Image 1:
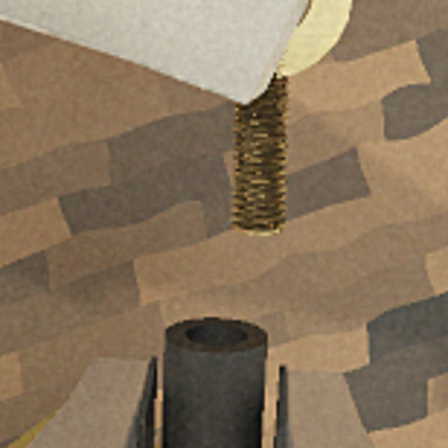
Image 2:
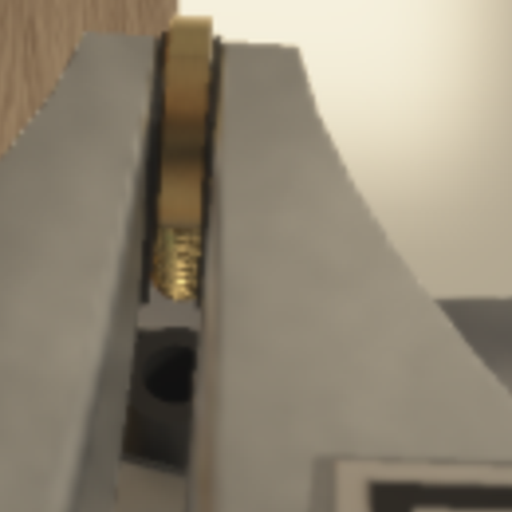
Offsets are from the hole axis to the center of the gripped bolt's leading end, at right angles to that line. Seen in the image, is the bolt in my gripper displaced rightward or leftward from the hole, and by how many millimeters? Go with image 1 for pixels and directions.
Rightward, 4.1 mm
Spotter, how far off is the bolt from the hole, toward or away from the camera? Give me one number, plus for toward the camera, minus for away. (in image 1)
-0.6 mm
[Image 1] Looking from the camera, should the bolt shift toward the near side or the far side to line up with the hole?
Near side
